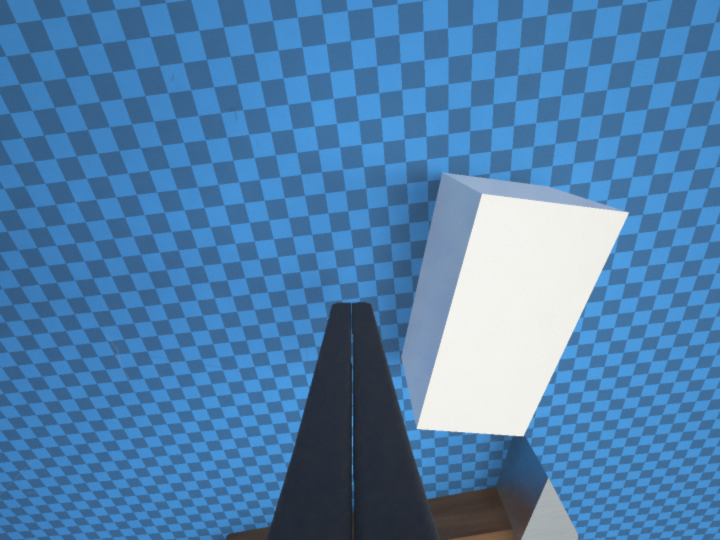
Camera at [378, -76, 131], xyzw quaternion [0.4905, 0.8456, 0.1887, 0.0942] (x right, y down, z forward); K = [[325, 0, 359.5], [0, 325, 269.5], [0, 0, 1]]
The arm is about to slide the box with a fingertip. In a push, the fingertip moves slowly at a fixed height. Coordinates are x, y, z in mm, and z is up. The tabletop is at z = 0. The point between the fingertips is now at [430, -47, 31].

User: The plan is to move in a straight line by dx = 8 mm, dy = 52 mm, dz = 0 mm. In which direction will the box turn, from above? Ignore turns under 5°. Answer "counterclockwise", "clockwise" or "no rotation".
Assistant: counterclockwise

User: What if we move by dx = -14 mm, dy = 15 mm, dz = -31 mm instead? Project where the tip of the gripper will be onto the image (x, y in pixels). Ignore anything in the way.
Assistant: [397, 259]

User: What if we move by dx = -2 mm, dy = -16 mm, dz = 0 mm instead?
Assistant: [314, 281]
